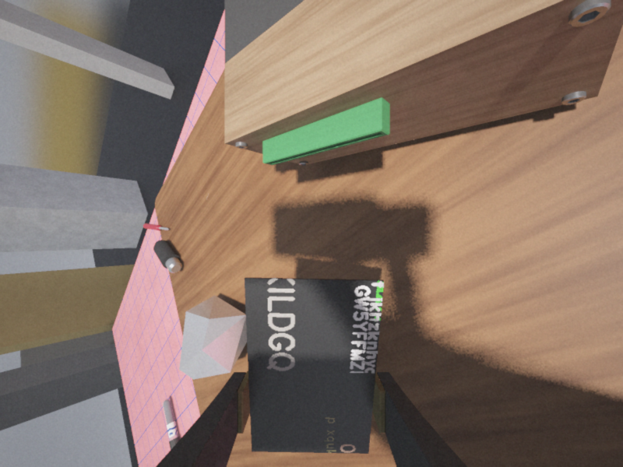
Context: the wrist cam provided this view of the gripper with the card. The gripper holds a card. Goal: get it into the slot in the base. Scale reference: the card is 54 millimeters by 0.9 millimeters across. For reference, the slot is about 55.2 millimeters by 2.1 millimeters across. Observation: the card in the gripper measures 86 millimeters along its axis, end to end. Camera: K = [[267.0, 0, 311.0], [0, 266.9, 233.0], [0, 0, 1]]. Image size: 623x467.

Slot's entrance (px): (315, 151)
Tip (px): (314, 278)
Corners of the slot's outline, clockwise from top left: (268, 163), (378, 133), (381, 135), (272, 164)
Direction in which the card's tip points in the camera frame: [0.02, -0.97, -0.23]
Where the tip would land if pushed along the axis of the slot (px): (314, 151)
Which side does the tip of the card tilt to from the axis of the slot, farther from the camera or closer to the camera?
Closer
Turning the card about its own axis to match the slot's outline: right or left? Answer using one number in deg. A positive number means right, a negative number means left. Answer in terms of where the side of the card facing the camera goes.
-42
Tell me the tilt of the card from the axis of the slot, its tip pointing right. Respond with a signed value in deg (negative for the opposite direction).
1
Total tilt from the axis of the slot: 13°
